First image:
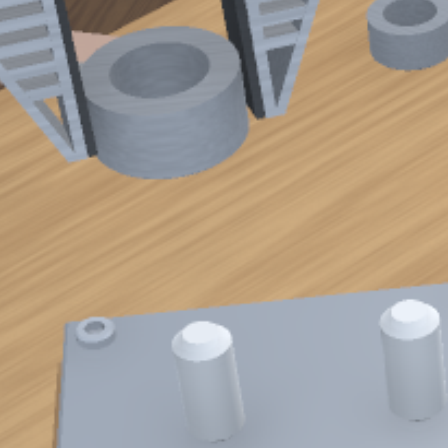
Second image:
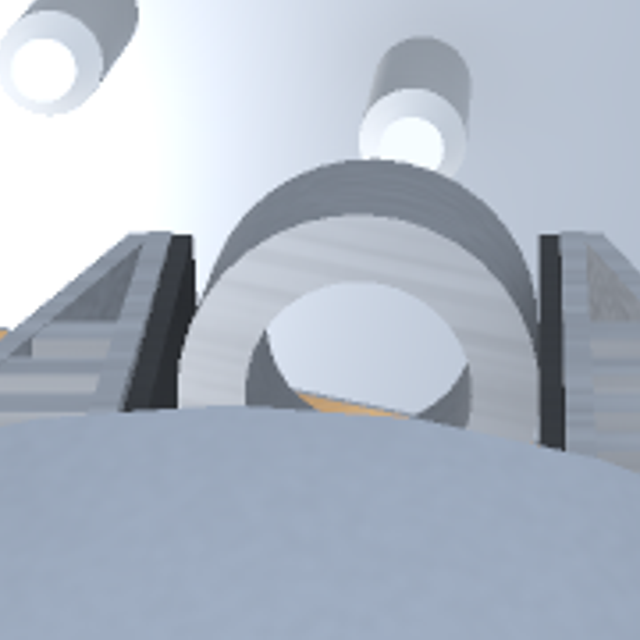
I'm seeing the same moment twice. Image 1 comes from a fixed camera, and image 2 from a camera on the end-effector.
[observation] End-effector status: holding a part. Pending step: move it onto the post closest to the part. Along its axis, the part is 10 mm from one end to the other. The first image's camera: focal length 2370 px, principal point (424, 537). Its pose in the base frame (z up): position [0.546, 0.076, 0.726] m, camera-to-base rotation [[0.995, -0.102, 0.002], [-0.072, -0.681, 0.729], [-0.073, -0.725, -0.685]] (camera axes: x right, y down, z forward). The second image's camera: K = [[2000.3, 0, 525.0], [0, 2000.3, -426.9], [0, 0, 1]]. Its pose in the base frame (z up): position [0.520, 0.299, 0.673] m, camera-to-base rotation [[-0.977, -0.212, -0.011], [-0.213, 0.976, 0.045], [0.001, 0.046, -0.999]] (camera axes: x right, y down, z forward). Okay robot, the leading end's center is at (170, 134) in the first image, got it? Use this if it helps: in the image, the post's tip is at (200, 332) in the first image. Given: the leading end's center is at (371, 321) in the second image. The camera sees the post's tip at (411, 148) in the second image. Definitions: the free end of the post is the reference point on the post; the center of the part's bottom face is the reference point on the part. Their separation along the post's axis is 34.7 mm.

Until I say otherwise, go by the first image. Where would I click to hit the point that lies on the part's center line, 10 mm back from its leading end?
(159, 72)
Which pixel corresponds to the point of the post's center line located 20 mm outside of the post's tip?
(180, 221)
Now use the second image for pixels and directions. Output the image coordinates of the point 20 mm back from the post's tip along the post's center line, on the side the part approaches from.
(396, 240)
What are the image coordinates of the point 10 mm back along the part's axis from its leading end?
(358, 390)
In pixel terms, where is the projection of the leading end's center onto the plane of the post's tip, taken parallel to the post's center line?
(403, 146)
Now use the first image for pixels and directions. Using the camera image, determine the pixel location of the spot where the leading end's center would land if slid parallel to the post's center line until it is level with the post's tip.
(204, 332)
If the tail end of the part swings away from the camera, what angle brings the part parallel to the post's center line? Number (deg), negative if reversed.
0.2
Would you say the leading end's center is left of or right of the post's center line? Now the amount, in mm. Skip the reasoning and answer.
Right, 0.7 mm
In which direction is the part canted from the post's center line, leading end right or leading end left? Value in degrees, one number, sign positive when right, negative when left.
0.1
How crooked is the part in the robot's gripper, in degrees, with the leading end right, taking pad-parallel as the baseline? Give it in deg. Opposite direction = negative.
0.2
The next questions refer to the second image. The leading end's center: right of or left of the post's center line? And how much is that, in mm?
Left, 0.7 mm
